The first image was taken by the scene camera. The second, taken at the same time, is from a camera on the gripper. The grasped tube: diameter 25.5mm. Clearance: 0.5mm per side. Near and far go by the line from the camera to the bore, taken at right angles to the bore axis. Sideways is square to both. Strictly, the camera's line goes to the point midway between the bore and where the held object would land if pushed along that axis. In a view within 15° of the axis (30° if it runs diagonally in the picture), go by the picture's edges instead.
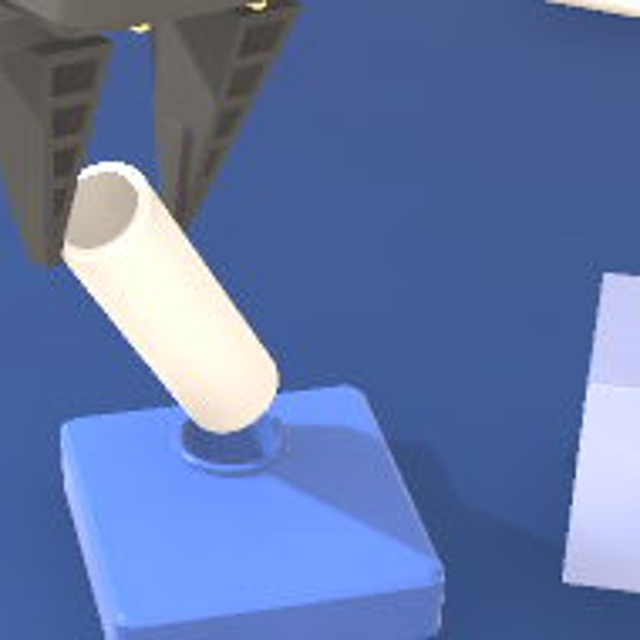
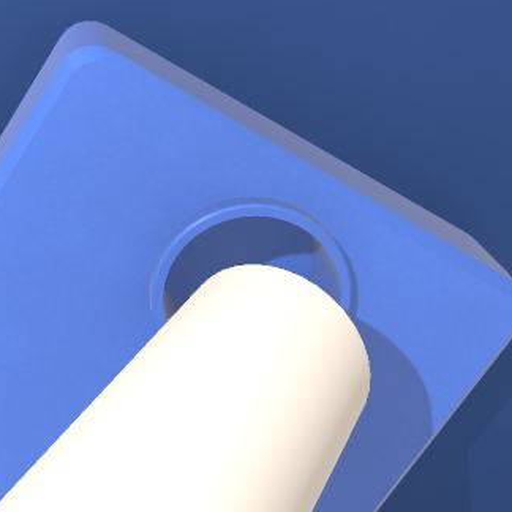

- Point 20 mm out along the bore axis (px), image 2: [282, 375]
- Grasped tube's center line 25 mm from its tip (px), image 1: [193, 337]
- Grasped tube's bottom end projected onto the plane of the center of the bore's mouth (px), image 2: [251, 299]
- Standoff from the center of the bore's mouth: 14.5 mm
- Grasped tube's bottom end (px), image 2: [273, 353]
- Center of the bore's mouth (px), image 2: [251, 298]
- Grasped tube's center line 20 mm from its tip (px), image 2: [214, 437]
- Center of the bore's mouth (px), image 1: [230, 434]
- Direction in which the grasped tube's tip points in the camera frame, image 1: [0.32, 0.34, 0.89]
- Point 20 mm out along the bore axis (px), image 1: [230, 369]
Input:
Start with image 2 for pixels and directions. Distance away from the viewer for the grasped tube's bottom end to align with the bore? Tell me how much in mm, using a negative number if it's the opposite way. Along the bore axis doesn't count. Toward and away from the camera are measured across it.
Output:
-0.2
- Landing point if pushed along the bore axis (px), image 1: [231, 434]
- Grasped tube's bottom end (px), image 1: [231, 388]
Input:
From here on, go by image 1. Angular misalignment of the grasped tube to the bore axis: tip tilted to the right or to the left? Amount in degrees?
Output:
22° right
